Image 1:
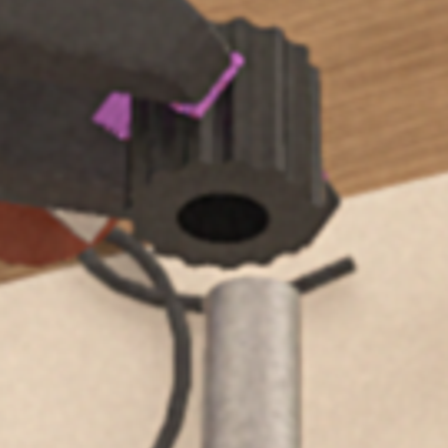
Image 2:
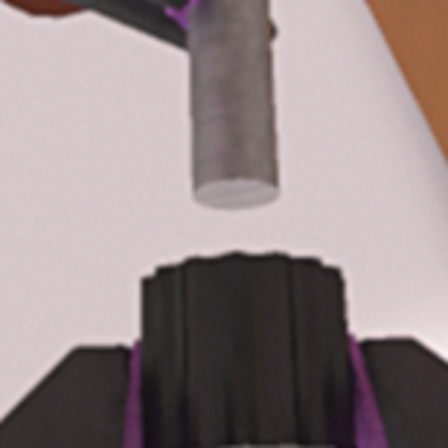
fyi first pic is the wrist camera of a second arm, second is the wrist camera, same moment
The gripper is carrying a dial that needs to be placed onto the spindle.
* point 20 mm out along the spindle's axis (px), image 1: [255, 111]
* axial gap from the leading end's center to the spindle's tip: 9.2 mm
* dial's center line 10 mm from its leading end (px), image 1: [225, 128]
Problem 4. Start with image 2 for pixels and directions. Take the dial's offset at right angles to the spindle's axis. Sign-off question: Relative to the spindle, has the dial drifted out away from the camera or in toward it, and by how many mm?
In toward the camera, 3.1 mm
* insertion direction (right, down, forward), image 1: [-0.03, 0.87, -0.49]
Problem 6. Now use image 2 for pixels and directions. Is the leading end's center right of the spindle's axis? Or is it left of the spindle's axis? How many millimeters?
right, 0.3 mm
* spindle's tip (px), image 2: [235, 195]
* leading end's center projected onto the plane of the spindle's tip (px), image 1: [220, 309]
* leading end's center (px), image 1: [223, 219]
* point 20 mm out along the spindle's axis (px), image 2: [244, 412]
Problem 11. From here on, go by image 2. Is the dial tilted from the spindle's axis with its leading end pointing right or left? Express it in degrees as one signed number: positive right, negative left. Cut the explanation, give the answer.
0
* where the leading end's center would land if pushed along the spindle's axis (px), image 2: [238, 183]
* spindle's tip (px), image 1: [252, 300]
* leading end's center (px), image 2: [242, 282]
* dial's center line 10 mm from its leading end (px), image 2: [246, 396]
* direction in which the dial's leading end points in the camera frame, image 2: [-0.03, -0.93, 0.36]
